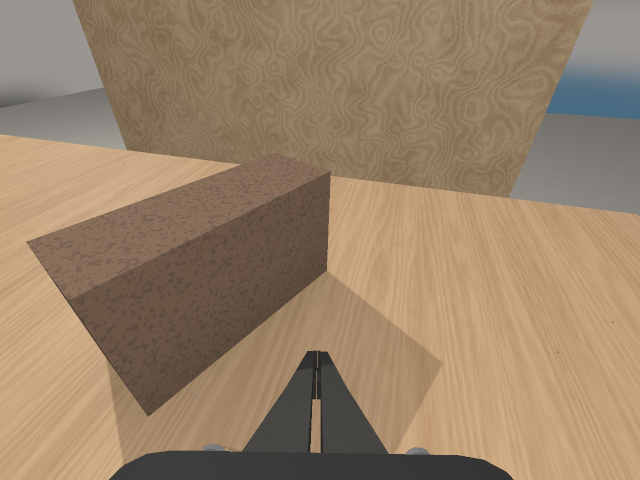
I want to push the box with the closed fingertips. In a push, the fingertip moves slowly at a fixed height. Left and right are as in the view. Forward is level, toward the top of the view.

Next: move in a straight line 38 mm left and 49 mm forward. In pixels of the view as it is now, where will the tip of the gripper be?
(252, 282)

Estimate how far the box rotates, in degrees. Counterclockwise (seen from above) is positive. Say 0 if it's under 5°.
18

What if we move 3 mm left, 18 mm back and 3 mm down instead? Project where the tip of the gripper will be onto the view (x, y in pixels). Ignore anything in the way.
(309, 402)

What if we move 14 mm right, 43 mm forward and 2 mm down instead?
(342, 293)
